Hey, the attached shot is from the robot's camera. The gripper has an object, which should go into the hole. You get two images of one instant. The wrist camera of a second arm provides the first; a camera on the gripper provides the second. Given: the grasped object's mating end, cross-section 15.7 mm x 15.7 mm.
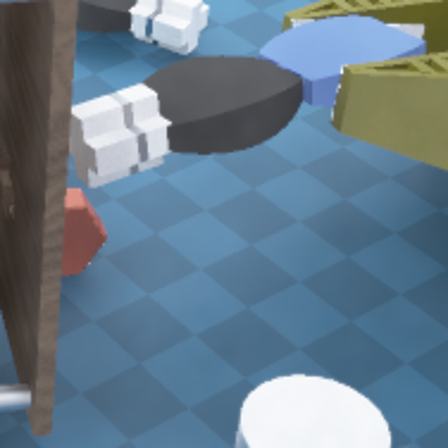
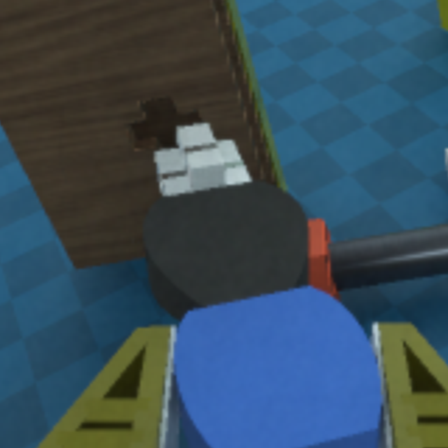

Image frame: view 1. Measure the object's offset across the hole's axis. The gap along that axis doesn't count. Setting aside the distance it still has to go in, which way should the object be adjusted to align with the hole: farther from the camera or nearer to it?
Nearer

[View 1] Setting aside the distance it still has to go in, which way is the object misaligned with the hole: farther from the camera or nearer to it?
Farther

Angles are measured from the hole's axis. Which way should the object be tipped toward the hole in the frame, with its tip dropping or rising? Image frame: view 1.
rising

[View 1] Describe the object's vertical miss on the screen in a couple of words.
Too far up

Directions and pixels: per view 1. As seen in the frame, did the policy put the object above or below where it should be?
Above

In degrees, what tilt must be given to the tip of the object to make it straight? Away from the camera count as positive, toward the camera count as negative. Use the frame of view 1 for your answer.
+10°

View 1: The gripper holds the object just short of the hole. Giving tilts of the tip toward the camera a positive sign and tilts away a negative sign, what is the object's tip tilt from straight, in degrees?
+10°

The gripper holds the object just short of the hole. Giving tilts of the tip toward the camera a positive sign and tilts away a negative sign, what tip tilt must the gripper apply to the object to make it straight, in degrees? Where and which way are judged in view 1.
-10°
